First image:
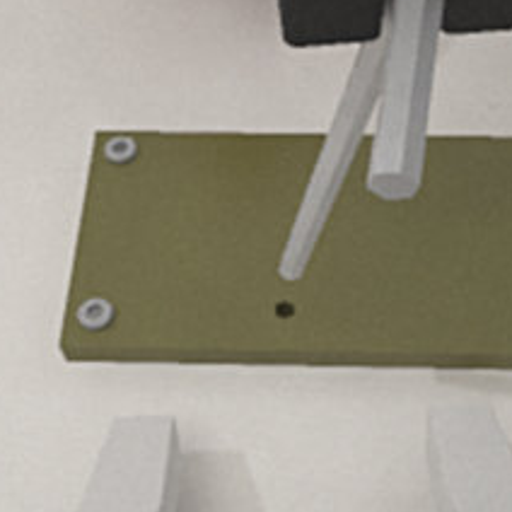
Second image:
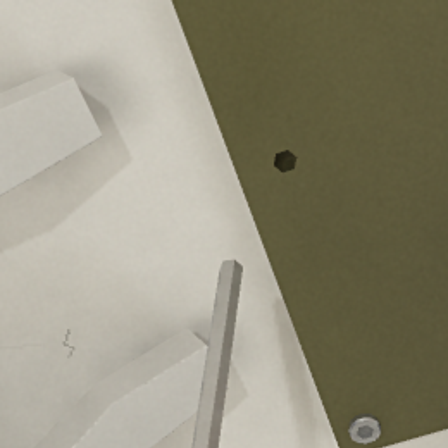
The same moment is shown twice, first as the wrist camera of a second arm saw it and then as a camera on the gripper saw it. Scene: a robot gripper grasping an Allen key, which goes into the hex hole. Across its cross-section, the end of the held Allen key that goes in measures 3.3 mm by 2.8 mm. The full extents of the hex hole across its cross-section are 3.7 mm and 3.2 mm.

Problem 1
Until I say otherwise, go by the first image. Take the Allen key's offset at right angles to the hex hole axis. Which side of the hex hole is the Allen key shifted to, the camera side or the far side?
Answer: The camera side, 9 mm.
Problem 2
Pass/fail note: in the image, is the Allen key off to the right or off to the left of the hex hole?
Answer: Off to the right
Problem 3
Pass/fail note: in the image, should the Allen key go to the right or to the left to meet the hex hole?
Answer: To the left
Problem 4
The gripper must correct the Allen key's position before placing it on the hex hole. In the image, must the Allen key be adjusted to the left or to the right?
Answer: To the left
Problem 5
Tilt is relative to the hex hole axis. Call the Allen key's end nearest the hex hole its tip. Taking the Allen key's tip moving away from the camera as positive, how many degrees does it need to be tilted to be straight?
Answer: -11°
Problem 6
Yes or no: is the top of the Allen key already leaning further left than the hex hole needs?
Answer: no
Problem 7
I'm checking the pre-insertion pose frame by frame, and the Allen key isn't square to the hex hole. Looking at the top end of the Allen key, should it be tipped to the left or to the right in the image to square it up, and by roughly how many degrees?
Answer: To the left, about 10°
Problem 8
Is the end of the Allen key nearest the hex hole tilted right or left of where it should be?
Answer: left
